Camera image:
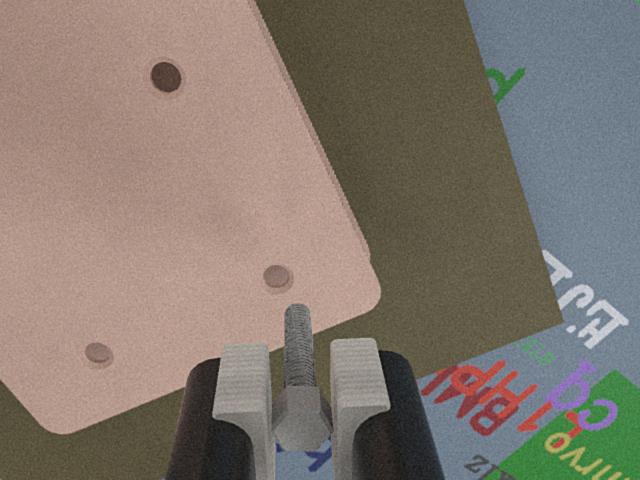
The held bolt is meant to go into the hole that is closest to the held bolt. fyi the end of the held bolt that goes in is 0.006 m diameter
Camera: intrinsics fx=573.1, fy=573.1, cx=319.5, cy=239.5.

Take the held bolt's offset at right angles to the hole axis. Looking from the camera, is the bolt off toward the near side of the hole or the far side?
Near side
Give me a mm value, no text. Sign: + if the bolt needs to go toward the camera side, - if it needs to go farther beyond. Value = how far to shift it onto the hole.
-2
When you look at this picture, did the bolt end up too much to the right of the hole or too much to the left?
right
